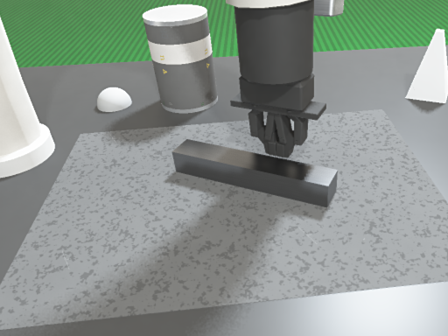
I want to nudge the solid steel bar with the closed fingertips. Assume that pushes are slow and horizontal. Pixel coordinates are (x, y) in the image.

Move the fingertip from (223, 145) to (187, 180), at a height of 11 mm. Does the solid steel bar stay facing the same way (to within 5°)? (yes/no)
no
